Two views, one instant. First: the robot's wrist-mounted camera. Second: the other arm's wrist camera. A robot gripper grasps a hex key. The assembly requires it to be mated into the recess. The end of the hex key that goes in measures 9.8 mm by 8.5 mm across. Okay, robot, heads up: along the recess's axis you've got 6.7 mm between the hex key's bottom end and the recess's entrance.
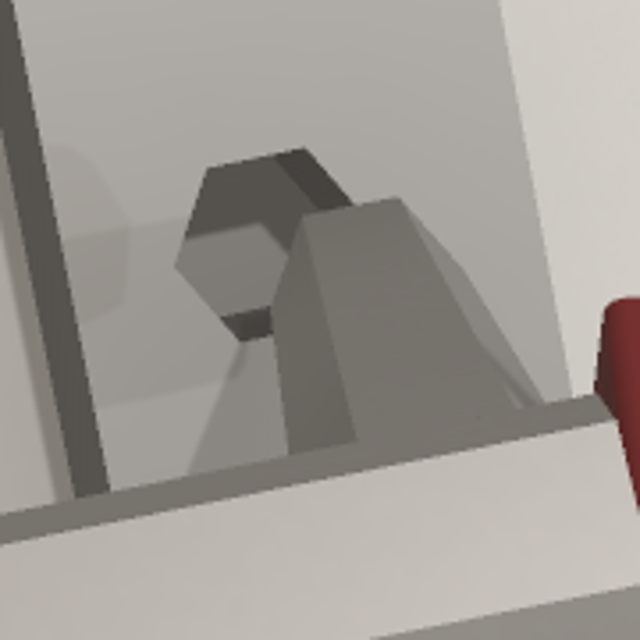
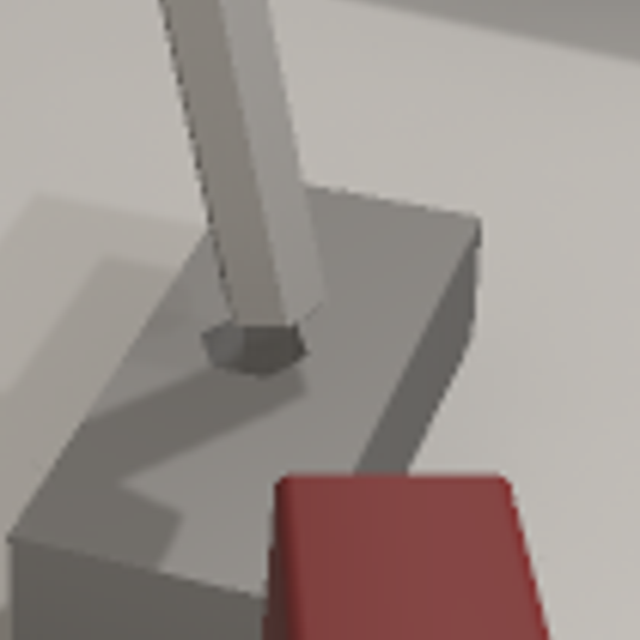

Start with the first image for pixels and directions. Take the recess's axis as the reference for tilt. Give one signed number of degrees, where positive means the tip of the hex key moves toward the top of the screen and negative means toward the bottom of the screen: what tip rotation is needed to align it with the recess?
-3
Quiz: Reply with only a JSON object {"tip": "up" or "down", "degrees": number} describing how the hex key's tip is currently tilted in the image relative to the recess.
{"tip": "up", "degrees": 3}
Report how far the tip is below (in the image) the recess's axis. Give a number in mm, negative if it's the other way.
+1.7
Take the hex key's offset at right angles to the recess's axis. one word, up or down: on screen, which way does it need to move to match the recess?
up
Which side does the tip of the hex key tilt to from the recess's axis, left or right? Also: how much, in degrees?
right, 11 degrees
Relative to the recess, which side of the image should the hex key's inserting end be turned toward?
Left
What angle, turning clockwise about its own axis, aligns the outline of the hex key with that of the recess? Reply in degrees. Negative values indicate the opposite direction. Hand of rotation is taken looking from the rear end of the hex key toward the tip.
+1
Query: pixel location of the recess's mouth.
[273, 245]
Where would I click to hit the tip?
[366, 288]
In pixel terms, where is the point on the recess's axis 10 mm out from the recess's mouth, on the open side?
[317, 258]
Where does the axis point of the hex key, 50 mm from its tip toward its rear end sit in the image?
[432, 473]
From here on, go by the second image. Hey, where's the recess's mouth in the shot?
[254, 345]
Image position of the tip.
[277, 306]
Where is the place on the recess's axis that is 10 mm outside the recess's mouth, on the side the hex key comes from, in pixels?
[256, 256]
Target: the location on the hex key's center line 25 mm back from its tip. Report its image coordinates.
[226, 64]
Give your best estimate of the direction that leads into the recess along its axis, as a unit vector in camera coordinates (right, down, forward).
[0.03, 0.80, 0.59]
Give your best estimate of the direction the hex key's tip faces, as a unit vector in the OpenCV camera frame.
[0.22, 0.83, 0.52]
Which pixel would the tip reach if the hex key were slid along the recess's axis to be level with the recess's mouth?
[275, 365]
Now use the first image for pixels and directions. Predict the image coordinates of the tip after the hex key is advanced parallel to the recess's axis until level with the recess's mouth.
[334, 277]
